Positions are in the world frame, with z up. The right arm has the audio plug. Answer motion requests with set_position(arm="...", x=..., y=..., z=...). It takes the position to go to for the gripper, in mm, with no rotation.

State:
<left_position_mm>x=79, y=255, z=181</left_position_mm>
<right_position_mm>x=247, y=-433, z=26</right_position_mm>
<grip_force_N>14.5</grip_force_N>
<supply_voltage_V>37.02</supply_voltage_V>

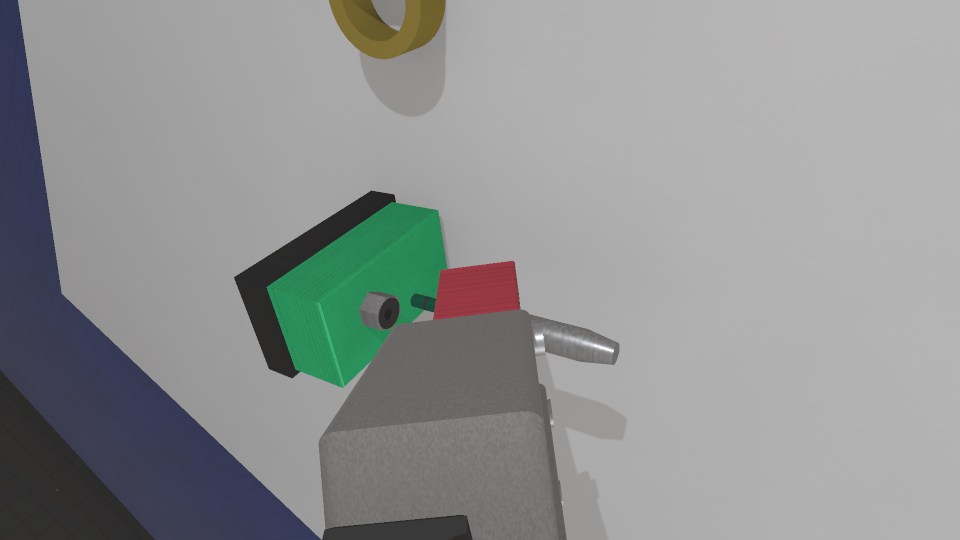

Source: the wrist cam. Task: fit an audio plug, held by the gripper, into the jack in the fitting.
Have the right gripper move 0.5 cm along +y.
set_position(arm="right", x=247, y=-428, z=26)
